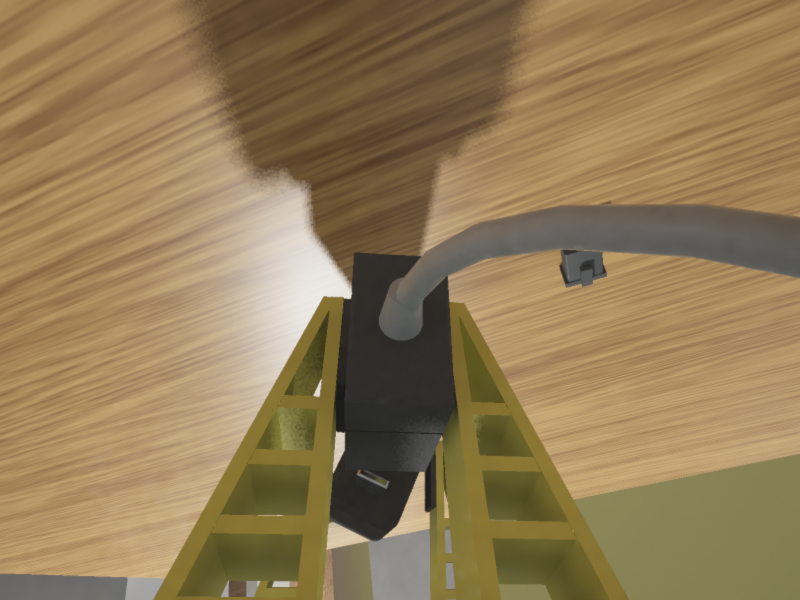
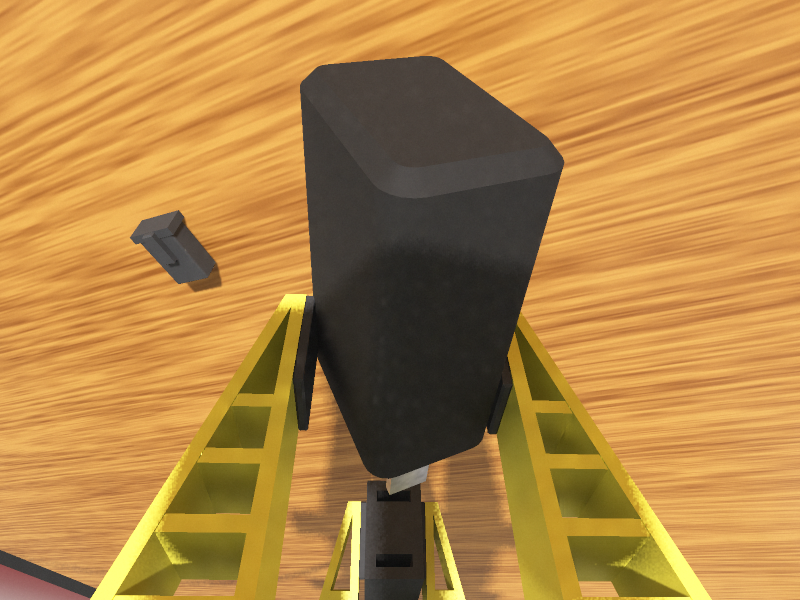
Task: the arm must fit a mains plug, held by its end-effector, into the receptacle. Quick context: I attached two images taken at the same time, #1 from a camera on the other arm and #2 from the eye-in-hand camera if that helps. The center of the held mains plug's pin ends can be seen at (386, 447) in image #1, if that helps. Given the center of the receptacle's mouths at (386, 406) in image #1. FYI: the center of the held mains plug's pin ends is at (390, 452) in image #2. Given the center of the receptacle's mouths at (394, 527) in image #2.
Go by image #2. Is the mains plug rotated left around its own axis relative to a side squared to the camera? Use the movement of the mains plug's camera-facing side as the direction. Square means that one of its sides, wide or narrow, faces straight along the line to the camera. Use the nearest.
No
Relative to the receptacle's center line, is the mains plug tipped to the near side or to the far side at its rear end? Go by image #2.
Far side
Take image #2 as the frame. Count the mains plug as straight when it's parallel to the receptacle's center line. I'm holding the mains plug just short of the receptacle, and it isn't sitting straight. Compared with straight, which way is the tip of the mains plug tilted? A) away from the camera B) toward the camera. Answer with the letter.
B
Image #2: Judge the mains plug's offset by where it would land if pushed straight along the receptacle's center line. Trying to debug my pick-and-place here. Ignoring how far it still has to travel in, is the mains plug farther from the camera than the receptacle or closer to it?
Farther
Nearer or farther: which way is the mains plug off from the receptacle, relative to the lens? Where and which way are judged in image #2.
Farther
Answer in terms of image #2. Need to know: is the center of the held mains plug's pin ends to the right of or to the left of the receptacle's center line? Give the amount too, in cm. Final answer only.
0.20 cm left
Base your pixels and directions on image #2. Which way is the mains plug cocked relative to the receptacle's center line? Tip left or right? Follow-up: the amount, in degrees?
0.3° left
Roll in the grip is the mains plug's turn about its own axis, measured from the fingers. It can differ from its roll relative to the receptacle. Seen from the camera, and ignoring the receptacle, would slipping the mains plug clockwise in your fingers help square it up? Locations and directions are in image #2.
Yes
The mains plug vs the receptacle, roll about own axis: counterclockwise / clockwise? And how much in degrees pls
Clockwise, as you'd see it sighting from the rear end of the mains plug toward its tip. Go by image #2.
23.0° counterclockwise
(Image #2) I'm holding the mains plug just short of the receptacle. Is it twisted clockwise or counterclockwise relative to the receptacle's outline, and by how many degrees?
Counterclockwise, 23.0 degrees.
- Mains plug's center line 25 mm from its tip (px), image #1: (378, 469)
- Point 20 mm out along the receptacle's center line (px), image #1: (379, 447)
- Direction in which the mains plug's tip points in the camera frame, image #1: [0.10, -0.45, -0.89]
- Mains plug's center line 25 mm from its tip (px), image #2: (399, 351)
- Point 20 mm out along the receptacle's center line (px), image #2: (398, 486)
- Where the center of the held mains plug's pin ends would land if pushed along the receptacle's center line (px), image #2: (385, 514)
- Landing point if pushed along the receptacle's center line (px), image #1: (398, 391)
